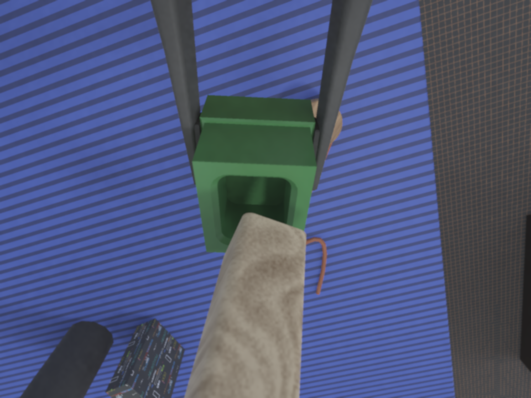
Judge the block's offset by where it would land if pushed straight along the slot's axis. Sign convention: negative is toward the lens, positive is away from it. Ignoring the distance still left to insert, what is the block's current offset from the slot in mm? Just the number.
3.8
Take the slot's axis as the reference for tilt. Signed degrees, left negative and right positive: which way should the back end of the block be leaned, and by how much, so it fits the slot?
+6.4°
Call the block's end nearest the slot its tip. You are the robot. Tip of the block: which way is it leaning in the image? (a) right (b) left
a
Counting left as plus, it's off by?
-3.2 mm
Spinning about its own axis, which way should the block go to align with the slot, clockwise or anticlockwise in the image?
It should go anticlockwise.
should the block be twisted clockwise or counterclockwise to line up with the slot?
counterclockwise
